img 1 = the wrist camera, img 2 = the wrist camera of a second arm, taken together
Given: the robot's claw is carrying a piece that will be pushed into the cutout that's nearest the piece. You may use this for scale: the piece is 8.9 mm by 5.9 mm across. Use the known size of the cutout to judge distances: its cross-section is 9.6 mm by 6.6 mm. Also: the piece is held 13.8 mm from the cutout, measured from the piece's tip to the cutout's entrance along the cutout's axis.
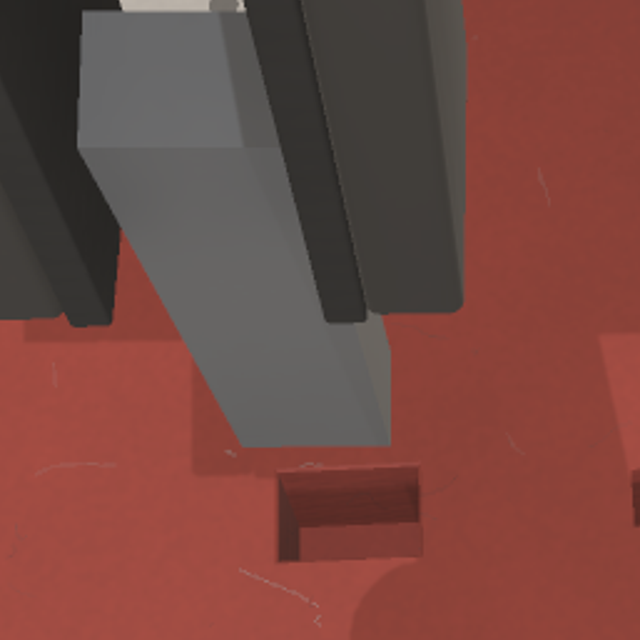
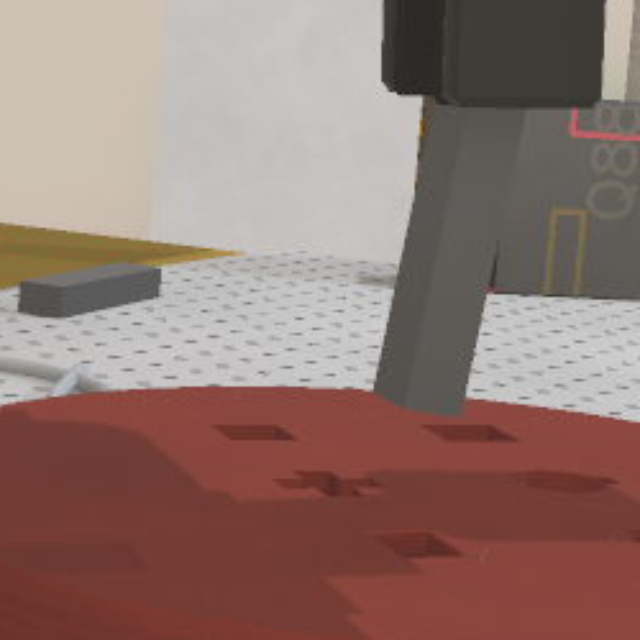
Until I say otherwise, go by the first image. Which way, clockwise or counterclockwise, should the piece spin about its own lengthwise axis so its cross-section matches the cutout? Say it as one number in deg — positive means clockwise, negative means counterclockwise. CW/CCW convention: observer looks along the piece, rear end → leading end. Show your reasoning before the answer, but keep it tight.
Across its leading end, its midline runs from (243, 400) to (390, 399)
Matched to the cutout, that would run from (243, 402) to (390, 396)
So it's rolled about 2° clockwise
Answer: -2
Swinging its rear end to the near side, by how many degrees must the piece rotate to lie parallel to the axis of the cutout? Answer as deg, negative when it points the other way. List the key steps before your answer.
Leading end at (317, 399)
30 mm back along its center line: (229, 175)
If it were straight, that would be at (217, 91)
The difference has a component of 79.8 px to the near side
At about 18.88 px/mm, that's 79.8 / 18.88 = 4.2 mm
Its rear end leans asin(4.2 / 30) = 8° that way, so its leading end points to the far side
Answer: -8
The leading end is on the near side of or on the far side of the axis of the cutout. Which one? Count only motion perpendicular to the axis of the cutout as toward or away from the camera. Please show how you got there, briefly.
The first image: leading end at (317, 399), cutout at (348, 512)
The second image: leading end at (415, 405), cutout at (416, 543)
Let g be the gap along the axis, d the offset away from the first image's camera, and s the offset to the right in the first image
s ≈ 0.3 mm
In the first image it looks 7.0 mm out along the axis: 0.42 g + 0.91 d = 7.0
In the second image it looks 13.2 mm out along the axis: 0.97 g - 0.16 d + 0.19 s = 13.2
Solving: g = 13.8 mm, d = 1.3 mm
Answer: Far side
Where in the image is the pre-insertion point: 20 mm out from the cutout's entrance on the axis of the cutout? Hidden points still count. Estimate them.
(301, 370)
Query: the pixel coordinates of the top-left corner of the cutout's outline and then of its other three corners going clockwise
(277, 471), (418, 464), (420, 553), (276, 560)
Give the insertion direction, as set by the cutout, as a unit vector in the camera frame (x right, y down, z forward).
[-0.01, 0.32, 0.95]
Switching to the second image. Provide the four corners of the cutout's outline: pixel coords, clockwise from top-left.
(367, 531), (428, 530), (466, 555), (403, 557)
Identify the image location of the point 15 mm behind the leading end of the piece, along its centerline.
(448, 253)
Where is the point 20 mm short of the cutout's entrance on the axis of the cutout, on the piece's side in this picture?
(433, 342)
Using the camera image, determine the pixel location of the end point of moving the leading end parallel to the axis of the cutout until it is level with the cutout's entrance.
(403, 543)
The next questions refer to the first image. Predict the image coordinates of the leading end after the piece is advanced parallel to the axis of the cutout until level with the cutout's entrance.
(347, 494)
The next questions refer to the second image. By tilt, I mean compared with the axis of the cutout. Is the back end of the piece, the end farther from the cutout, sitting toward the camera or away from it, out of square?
Away from it
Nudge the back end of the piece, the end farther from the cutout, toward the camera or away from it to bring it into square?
Toward the camera
